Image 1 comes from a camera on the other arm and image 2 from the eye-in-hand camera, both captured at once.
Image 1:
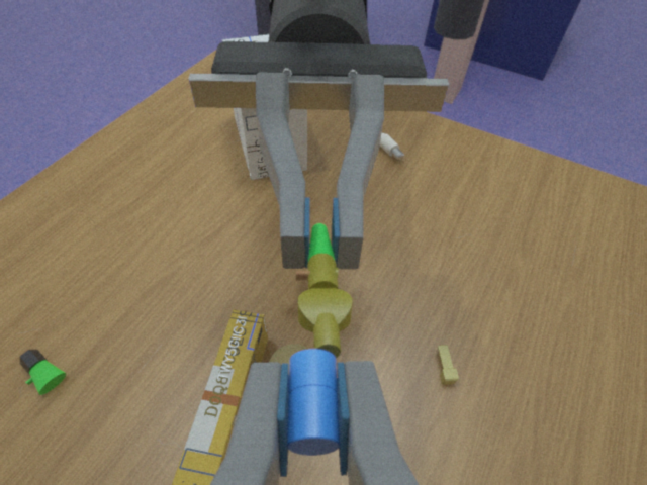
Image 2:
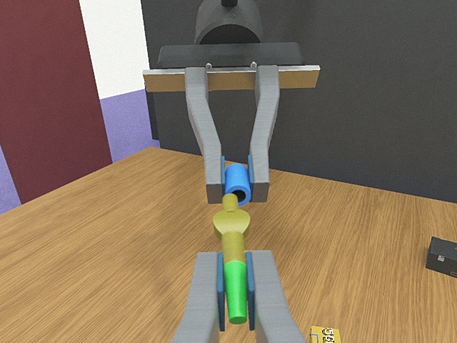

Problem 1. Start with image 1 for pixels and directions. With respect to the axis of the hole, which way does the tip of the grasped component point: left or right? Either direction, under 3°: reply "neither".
neither
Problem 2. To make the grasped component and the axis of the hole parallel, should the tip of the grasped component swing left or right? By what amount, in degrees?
left, 1°
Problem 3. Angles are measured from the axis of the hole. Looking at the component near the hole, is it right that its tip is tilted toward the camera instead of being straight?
Yes
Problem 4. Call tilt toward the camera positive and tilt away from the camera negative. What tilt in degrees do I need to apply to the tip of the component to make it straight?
-9°
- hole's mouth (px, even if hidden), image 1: (312, 360)
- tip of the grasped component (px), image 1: (327, 352)
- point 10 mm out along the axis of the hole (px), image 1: (312, 331)
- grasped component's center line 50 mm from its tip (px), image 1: (320, 249)
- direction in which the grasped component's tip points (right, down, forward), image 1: [0.05, 0.59, -0.81]
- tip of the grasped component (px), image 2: (229, 198)
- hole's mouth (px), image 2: (238, 196)
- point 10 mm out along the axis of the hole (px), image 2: (239, 207)
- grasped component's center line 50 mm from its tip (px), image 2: (235, 287)
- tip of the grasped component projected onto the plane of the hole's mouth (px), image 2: (229, 195)
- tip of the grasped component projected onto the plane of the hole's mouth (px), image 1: (328, 360)
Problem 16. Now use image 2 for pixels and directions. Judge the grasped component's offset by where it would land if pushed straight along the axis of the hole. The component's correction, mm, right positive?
4 mm
